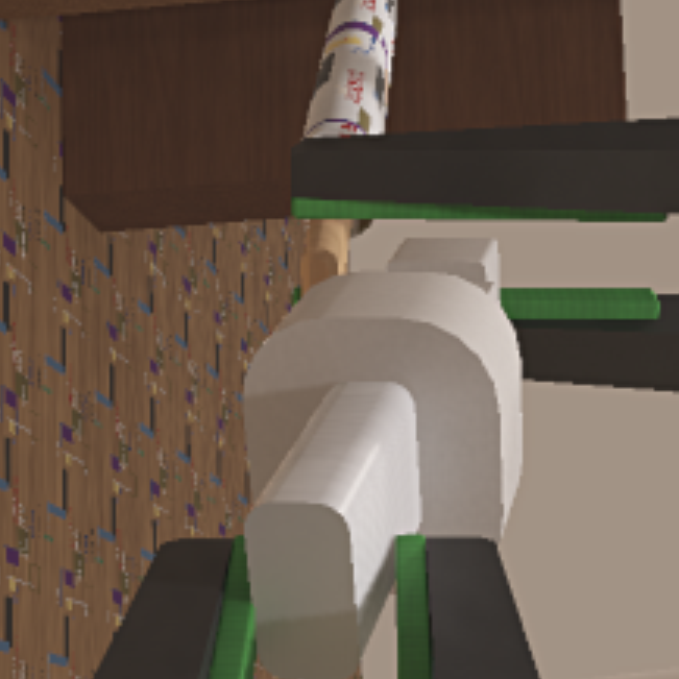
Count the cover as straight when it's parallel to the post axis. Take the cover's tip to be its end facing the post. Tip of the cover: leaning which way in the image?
Right
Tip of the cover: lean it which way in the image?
Left
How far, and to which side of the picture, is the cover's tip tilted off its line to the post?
10° to the right
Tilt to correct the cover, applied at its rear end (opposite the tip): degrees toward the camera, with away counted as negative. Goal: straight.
-4°
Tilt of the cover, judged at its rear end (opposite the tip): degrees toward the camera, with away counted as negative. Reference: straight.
4°
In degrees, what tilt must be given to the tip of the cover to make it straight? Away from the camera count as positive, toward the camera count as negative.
-4°
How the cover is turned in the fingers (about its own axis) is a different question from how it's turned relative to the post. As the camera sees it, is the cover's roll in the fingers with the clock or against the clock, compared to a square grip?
against the clock
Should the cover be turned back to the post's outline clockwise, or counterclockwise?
clockwise
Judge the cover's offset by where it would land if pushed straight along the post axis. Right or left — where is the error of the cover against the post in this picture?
Right
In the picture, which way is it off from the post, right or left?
right
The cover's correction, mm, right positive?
-14.4 mm
